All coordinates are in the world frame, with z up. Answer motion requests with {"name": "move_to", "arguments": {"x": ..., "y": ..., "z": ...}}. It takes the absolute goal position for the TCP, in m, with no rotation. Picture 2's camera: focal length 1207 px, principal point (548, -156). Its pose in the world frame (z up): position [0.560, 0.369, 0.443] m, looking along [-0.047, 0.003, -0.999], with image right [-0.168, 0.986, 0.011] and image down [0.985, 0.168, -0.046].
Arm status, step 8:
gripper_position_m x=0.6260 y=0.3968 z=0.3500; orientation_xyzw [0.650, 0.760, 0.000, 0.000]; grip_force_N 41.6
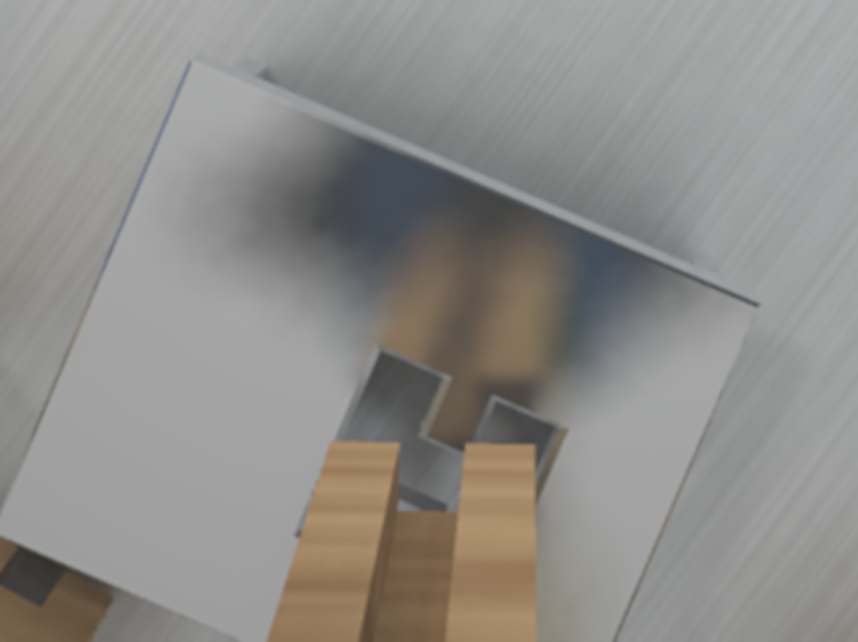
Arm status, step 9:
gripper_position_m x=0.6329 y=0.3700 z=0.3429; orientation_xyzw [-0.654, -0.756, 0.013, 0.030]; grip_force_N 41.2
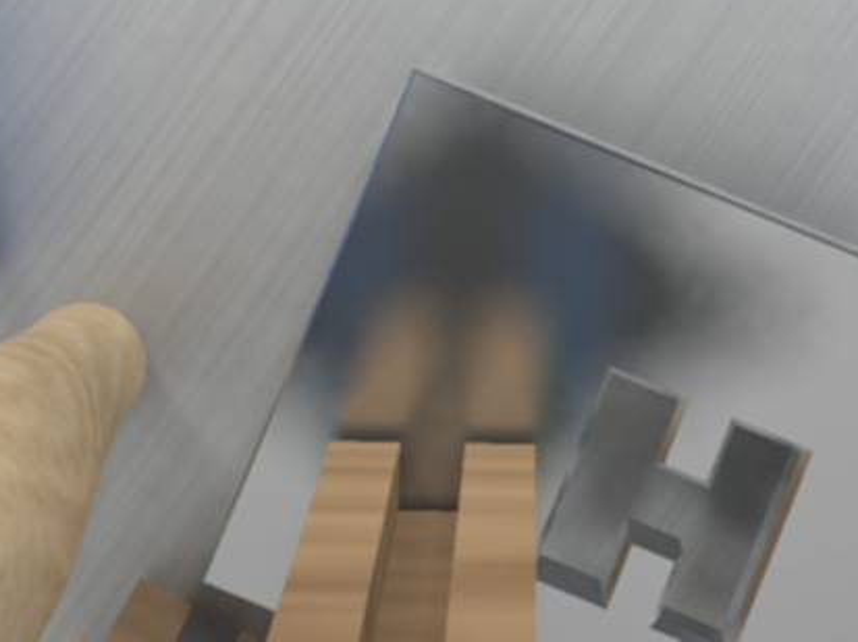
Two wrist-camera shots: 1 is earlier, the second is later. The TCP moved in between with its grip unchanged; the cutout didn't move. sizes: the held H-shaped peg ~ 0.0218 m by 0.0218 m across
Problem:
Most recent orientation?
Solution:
[-0.654, -0.756, 0.013, 0.030]
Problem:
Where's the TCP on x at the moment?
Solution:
0.6329 m
